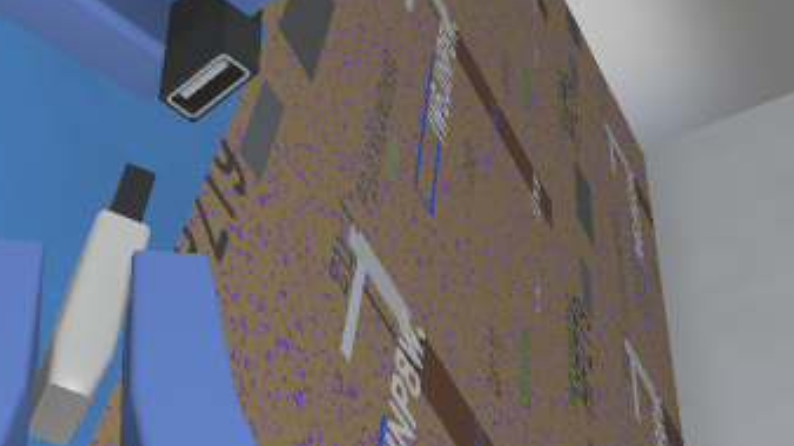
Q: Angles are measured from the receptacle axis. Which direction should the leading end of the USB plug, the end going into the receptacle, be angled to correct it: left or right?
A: left
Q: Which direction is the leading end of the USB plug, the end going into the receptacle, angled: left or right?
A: right
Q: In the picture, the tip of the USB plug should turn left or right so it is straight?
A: left
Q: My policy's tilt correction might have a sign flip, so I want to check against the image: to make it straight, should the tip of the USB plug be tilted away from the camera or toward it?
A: The tip should be tilted toward the camera.
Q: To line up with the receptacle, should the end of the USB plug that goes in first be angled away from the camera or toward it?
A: toward
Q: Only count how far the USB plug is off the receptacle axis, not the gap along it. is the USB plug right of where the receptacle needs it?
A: no
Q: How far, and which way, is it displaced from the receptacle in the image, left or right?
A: 9.6 mm left
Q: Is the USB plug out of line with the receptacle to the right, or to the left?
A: left
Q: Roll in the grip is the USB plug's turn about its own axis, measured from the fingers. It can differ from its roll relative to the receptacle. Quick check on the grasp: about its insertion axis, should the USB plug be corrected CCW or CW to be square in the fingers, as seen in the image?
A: CCW
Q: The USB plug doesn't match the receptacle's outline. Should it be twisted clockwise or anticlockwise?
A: clockwise
